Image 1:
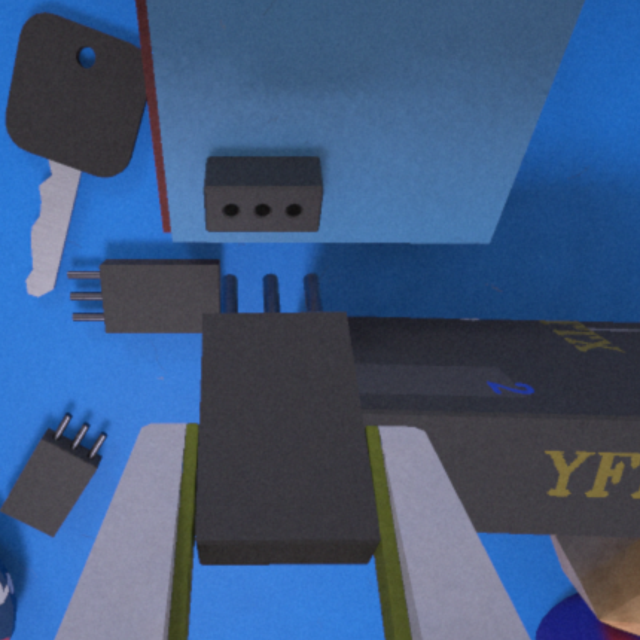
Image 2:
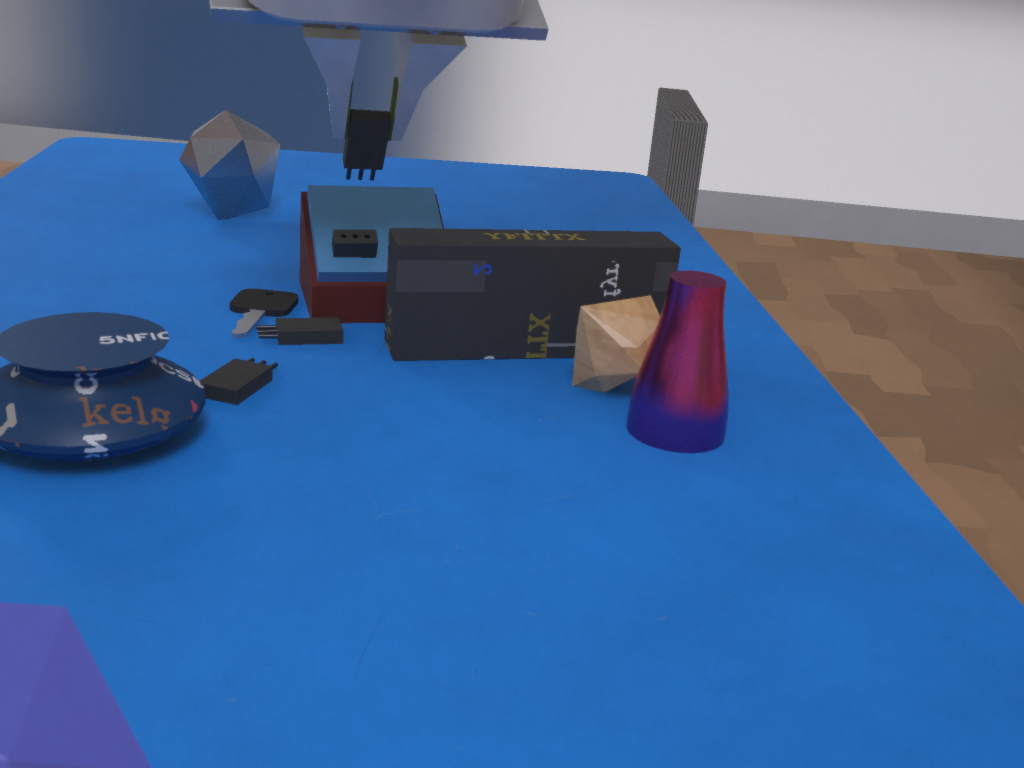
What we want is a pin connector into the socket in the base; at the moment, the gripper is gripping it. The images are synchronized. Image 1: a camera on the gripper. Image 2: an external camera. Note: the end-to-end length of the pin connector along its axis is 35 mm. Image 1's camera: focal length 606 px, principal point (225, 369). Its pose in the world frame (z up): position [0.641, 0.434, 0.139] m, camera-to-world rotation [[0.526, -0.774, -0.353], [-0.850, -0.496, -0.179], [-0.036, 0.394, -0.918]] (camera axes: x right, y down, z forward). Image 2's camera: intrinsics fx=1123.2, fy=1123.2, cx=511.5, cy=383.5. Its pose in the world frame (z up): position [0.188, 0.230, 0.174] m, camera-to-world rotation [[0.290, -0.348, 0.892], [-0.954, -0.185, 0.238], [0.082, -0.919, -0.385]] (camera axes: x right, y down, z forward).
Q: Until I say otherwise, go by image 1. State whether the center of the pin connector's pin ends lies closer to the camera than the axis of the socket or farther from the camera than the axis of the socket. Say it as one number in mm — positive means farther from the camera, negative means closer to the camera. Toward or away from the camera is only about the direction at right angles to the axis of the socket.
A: -8.1
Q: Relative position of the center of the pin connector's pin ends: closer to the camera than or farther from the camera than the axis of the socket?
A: Closer
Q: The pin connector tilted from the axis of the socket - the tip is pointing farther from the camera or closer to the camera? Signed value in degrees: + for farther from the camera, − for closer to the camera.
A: -4
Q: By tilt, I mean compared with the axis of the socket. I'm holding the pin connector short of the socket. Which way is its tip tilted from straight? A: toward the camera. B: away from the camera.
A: A
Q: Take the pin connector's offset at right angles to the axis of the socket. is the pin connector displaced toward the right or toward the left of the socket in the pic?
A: toward the right
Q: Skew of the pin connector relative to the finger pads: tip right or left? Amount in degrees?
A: Left, 2°
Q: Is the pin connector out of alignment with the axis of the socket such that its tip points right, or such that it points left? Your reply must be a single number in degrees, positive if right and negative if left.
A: -1
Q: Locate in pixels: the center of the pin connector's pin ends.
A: (270, 279)
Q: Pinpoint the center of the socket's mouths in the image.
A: (262, 211)
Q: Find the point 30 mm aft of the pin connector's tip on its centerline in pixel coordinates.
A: (283, 503)
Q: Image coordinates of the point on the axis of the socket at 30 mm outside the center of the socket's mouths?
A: (264, 349)
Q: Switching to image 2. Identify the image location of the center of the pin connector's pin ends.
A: (360, 178)
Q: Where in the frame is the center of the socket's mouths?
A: (355, 235)
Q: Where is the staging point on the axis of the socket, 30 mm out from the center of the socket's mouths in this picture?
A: (362, 182)
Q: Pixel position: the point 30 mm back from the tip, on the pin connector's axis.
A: (369, 124)
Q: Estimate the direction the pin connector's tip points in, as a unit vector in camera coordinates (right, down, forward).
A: [-0.23, 0.59, 0.77]
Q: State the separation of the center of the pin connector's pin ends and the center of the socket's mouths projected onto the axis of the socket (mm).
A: 25.4 mm
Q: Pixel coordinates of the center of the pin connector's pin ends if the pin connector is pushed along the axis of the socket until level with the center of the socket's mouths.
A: (354, 223)
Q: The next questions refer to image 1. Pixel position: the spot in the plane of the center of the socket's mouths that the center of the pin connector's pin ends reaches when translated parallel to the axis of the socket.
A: (267, 166)
